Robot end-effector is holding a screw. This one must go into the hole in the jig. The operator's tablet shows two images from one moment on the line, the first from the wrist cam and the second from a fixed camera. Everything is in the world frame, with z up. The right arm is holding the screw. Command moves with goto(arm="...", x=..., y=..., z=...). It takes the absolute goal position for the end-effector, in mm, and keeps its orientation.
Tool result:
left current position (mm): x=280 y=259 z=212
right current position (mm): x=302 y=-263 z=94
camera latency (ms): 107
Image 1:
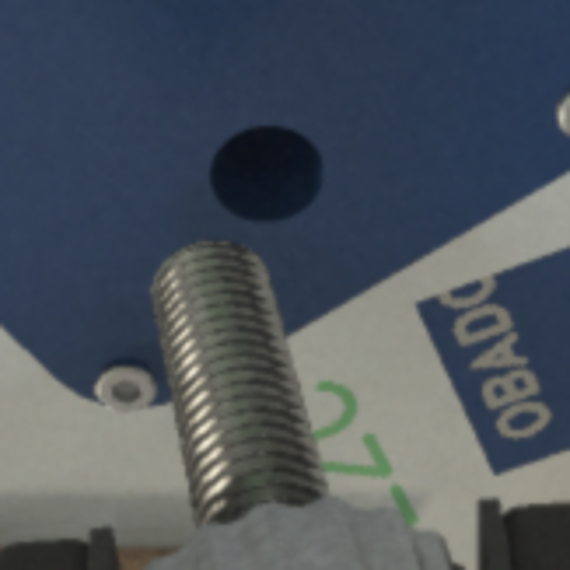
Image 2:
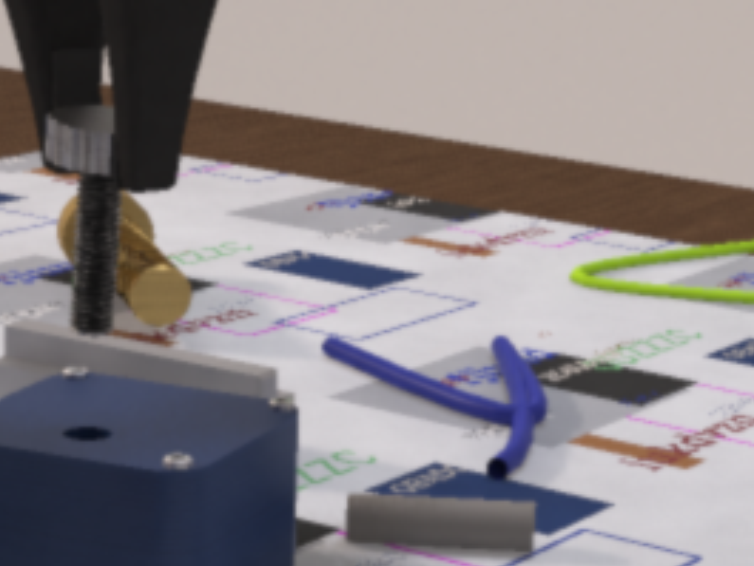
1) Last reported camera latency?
107 ms
